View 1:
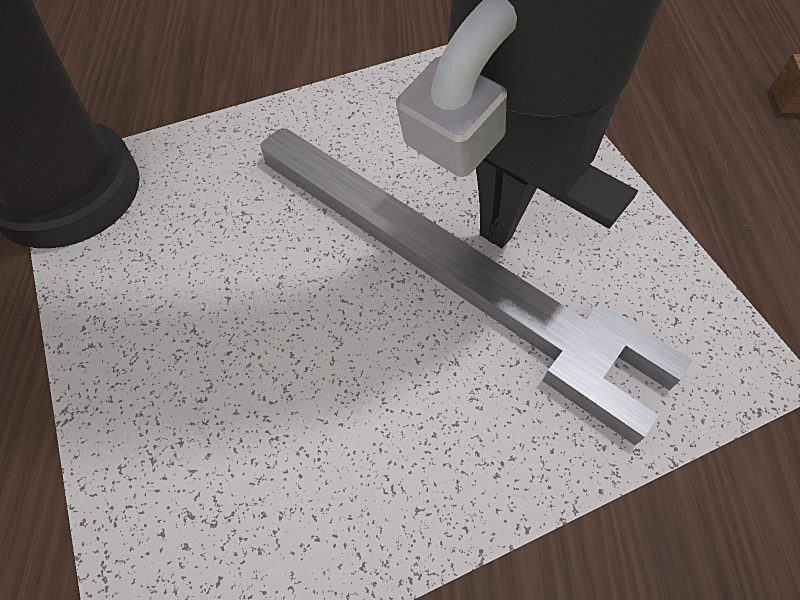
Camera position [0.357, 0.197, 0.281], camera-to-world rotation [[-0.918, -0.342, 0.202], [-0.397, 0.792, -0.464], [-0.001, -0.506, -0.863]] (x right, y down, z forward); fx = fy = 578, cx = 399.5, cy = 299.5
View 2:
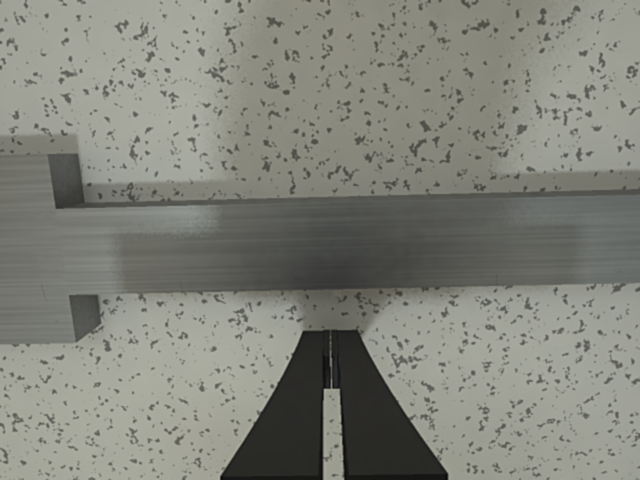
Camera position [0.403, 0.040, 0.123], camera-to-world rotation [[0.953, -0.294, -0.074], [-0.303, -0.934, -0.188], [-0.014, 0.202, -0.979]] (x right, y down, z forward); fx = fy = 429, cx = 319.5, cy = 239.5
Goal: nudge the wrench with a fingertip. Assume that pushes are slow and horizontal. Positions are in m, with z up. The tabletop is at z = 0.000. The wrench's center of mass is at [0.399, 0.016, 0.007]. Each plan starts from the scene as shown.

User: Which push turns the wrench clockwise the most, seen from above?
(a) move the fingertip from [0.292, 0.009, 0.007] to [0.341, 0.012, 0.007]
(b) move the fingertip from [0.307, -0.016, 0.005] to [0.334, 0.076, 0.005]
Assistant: (b)
